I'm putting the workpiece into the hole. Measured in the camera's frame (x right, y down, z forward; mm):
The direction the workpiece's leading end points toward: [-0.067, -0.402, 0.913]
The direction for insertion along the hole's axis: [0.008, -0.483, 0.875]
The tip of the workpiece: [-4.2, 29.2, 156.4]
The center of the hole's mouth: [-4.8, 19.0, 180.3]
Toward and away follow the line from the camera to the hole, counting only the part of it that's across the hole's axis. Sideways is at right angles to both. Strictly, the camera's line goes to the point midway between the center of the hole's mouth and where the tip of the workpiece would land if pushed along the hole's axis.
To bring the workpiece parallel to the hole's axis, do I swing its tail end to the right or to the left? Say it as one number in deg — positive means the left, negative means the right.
4

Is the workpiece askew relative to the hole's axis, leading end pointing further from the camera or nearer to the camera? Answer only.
Further

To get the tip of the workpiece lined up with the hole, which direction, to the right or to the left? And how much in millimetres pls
Left, 0.6 mm

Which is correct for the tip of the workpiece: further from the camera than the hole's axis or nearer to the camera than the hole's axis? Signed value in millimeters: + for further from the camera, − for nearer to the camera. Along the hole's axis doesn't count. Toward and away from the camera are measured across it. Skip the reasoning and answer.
-2.7
